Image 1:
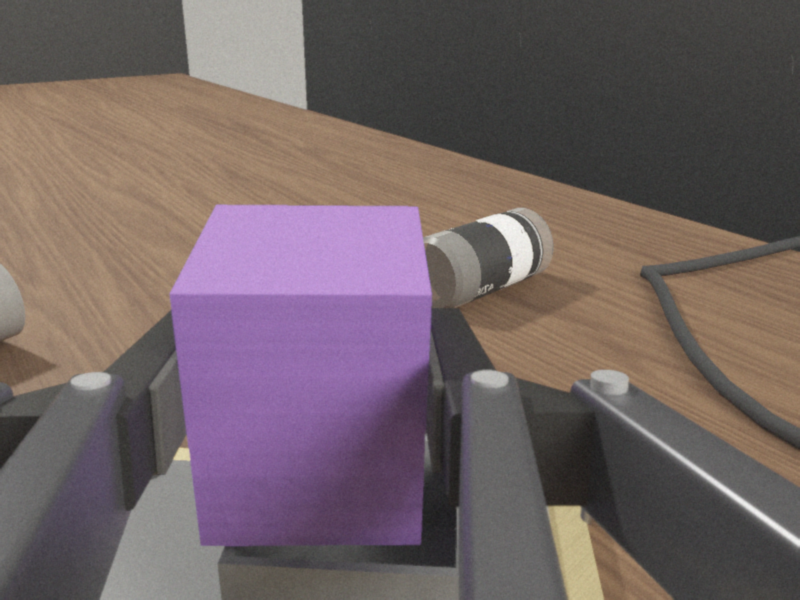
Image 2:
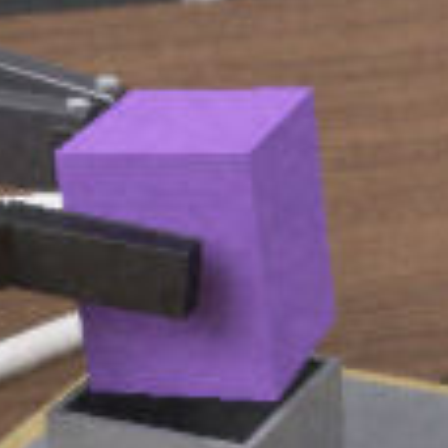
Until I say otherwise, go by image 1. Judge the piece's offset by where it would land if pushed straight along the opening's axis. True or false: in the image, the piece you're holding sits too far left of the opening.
True

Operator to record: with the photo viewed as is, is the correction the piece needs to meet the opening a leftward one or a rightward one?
Rightward

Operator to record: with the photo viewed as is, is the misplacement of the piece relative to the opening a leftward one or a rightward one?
Leftward

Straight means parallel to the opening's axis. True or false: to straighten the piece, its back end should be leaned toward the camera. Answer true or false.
false

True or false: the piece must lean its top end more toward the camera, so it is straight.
False

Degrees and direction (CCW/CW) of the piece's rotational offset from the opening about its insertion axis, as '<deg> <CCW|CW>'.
6 CCW

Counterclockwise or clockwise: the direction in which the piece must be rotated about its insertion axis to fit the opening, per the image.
clockwise

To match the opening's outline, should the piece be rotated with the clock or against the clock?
with

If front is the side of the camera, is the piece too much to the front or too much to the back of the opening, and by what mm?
Too much to the back, 1.9 mm.

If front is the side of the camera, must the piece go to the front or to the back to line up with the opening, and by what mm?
To the front, 1.9 mm.
